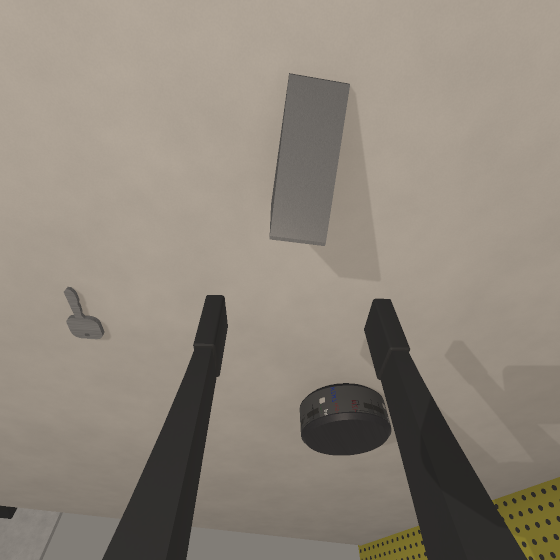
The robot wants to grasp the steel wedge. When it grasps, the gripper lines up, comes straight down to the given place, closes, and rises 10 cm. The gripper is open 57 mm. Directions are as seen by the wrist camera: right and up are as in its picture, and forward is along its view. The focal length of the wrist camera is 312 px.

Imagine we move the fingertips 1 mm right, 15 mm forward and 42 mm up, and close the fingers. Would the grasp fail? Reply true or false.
true
